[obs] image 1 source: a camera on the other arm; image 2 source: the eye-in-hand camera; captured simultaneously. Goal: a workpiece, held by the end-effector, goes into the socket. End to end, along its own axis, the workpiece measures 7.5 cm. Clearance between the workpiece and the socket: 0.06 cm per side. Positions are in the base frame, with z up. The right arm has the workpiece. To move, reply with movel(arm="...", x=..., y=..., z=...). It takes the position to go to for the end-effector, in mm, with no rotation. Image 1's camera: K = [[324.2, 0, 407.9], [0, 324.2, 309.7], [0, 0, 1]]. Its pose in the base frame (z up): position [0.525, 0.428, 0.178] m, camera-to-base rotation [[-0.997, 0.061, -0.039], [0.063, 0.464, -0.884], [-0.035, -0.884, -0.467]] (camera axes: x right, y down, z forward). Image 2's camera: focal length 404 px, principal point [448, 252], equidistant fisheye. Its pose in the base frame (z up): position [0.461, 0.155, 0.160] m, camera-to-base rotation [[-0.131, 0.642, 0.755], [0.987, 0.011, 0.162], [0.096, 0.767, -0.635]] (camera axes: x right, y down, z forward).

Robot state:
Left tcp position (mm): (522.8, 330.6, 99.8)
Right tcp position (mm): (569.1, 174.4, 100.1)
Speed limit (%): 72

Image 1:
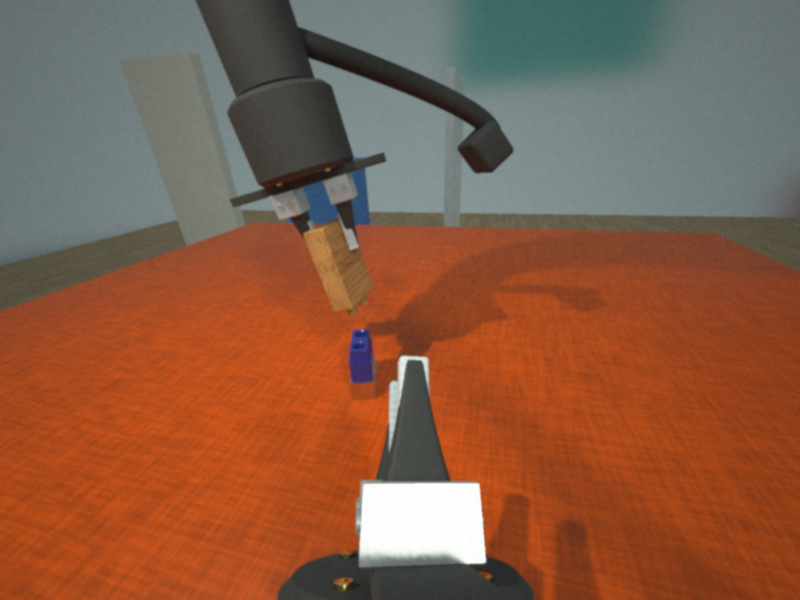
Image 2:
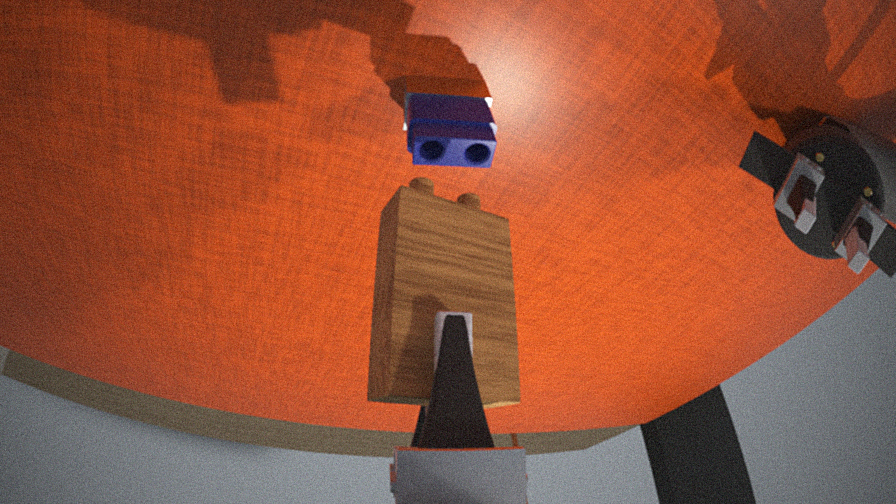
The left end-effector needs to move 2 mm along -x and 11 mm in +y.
movel(arm="left", x=520.8, y=341.6, z=99.8)
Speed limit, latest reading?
72%
